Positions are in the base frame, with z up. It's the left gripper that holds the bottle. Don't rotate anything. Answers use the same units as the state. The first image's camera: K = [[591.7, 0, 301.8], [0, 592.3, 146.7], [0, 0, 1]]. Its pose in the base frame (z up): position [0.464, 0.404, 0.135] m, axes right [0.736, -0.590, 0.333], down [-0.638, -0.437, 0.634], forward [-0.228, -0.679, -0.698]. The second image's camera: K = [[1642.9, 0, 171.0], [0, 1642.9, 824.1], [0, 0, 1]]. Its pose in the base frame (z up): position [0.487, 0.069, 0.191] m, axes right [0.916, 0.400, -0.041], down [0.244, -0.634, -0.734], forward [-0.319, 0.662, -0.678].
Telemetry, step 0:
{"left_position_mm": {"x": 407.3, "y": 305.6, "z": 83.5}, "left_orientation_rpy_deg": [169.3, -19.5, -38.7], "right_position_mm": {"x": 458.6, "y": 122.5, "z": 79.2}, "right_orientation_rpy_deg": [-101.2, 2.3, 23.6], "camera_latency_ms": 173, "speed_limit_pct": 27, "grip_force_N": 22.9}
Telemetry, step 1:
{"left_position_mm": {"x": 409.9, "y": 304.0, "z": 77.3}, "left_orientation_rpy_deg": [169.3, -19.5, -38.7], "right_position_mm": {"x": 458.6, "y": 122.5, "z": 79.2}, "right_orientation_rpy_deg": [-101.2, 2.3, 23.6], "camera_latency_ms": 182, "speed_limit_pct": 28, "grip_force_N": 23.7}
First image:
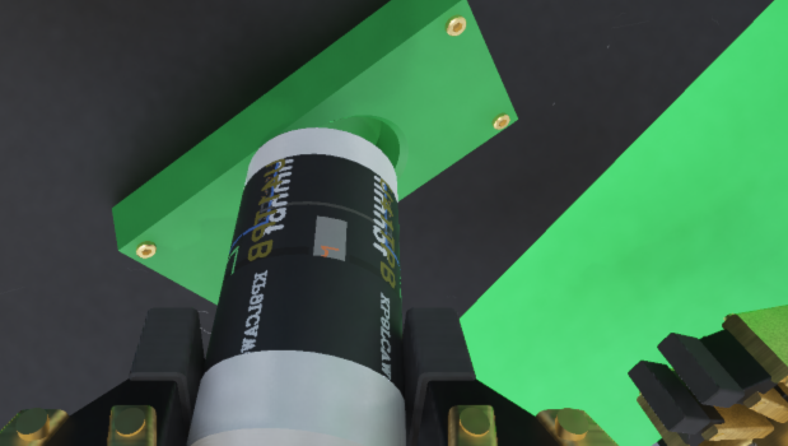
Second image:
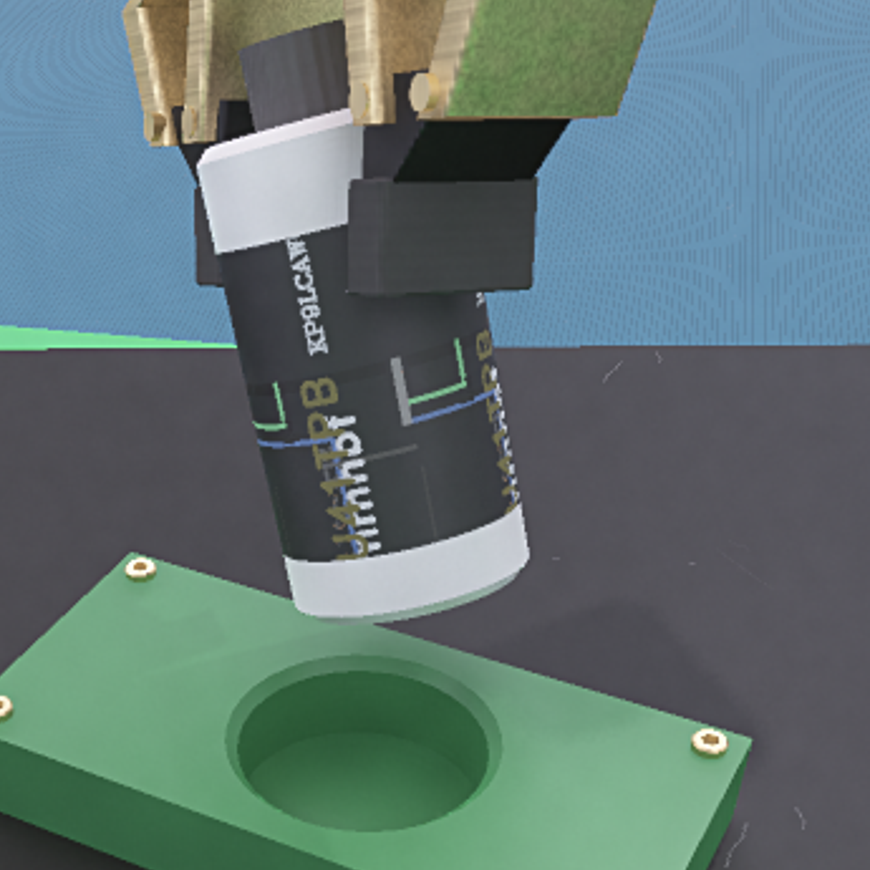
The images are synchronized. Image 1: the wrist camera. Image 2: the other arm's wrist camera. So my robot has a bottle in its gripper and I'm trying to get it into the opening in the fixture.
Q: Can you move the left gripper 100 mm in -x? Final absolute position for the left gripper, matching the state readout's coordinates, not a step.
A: {"x": 309.9, "y": 304.0, "z": 77.3}

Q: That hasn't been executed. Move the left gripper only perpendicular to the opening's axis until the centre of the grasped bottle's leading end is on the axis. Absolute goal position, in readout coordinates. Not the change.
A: {"x": 409.1, "y": 282.6, "z": 77.3}
